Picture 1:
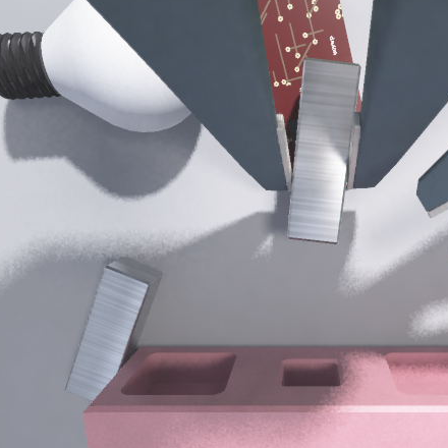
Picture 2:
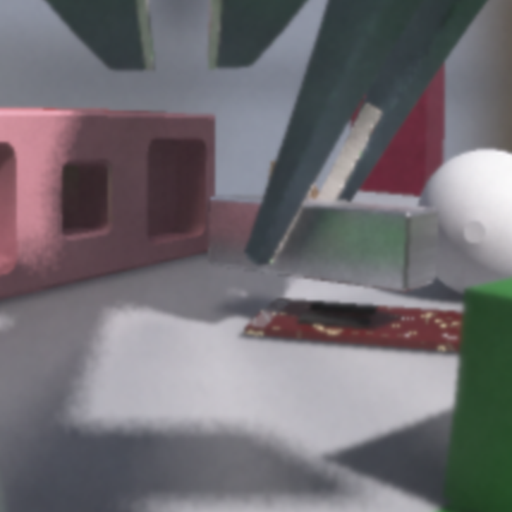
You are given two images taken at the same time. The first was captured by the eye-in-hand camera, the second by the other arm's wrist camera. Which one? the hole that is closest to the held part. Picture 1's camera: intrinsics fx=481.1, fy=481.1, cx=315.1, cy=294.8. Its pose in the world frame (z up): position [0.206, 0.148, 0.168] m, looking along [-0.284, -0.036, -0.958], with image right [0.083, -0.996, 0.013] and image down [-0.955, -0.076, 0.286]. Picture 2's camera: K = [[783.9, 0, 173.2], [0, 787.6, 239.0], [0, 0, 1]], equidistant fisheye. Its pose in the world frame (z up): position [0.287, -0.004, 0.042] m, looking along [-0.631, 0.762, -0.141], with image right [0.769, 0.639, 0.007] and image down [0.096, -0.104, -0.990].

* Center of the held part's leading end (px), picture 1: (312, 237)
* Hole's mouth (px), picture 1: (311, 371)
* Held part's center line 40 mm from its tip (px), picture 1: (328, 100)
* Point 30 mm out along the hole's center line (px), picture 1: (311, 284)
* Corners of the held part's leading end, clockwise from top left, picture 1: (291, 231), (334, 236), (336, 244), (289, 239)
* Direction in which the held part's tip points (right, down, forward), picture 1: [-0.11, 0.95, 0.29]
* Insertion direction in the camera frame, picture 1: [-0.01, 0.96, 0.29]
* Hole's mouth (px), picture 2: (88, 198)
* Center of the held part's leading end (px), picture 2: (227, 228)
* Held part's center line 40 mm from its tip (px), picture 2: (381, 244)
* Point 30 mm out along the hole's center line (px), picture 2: (180, 205)
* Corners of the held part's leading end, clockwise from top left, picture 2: (209, 199), (246, 197), (245, 255), (208, 261)
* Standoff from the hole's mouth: 44 mm
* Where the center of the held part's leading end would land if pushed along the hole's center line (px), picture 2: (87, 215)
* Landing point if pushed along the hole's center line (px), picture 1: (312, 366)
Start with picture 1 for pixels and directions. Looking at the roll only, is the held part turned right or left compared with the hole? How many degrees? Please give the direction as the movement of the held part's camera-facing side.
Left, 1.2 degrees
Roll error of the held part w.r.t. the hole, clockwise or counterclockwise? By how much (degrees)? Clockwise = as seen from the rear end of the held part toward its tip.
Clockwise, 1.2 degrees
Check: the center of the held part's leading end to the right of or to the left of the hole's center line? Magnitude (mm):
0 mm
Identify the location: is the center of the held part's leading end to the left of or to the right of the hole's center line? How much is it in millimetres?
0 mm
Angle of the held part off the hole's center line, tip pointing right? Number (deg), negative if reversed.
-6.1
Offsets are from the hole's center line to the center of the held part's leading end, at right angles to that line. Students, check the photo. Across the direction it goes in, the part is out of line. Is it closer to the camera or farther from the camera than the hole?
Farther
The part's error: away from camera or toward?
Away from the camera.
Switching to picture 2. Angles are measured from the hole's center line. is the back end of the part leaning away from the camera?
no
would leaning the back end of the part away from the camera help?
yes
